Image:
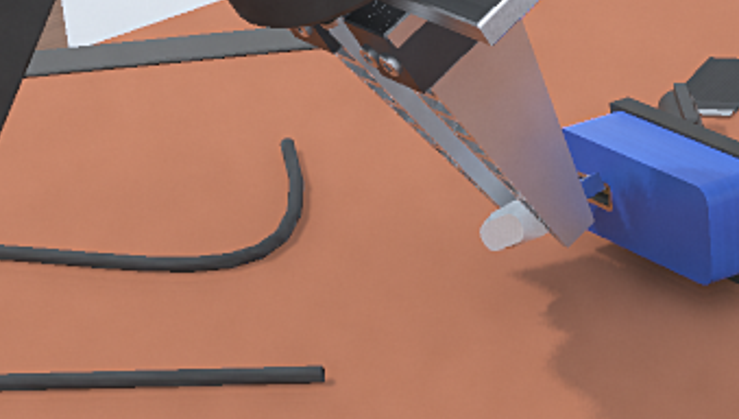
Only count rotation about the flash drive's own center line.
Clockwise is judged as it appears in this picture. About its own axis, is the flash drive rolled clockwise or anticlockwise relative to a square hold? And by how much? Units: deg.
27 deg anticlockwise
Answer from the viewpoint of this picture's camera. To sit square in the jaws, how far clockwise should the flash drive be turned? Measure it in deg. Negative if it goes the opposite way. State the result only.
27
